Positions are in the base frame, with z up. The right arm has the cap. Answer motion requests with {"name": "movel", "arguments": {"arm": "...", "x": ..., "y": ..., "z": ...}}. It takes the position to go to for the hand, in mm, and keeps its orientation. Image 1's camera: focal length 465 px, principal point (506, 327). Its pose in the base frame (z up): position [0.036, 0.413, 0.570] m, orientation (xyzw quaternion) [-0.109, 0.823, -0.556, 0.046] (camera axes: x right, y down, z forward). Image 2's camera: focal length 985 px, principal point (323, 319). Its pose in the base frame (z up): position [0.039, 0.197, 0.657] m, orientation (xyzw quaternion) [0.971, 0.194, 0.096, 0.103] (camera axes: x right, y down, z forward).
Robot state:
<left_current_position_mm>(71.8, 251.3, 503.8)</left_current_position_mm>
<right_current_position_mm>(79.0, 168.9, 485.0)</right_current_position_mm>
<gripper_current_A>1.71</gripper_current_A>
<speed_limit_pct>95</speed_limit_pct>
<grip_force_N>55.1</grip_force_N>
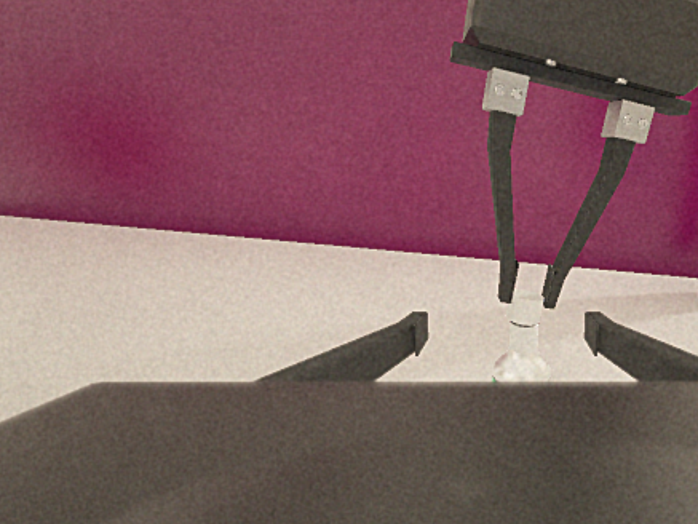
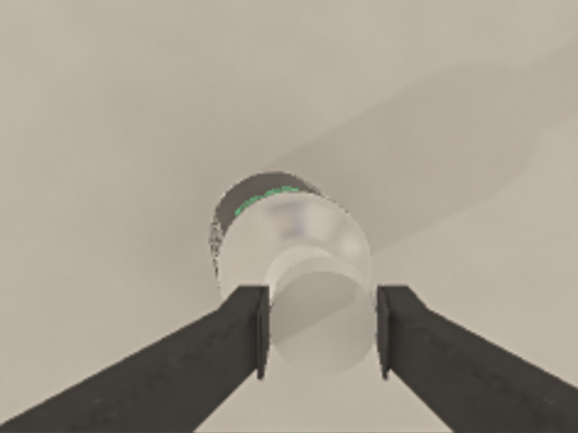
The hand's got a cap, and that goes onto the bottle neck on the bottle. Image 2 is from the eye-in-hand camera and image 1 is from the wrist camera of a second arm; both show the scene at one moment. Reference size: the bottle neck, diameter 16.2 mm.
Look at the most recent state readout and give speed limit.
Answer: 95%
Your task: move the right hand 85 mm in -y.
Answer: {"name": "movel", "arguments": {"arm": "right", "x": 79.0, "y": 83.9, "z": 485.0}}
